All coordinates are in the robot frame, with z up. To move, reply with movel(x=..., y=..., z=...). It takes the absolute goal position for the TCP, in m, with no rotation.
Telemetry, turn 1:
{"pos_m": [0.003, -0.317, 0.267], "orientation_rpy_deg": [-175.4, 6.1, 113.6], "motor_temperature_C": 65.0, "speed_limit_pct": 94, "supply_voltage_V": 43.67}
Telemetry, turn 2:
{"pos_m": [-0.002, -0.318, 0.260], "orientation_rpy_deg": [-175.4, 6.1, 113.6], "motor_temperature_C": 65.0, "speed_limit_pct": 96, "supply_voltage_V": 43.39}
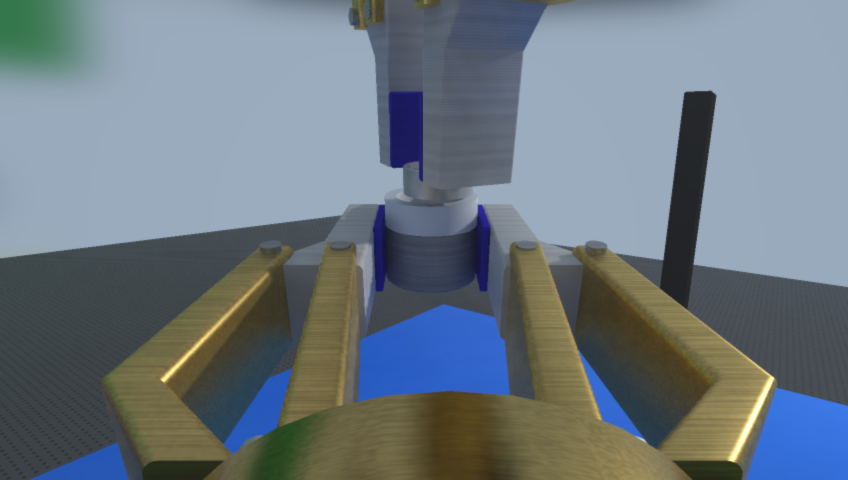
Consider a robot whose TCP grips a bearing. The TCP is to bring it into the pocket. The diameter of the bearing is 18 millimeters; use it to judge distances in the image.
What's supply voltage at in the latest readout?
43.39 V
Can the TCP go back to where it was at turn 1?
movel(x=0.003, y=-0.317, z=0.267)
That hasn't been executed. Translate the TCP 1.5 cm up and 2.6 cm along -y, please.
movel(x=-0.002, y=-0.344, z=0.275)
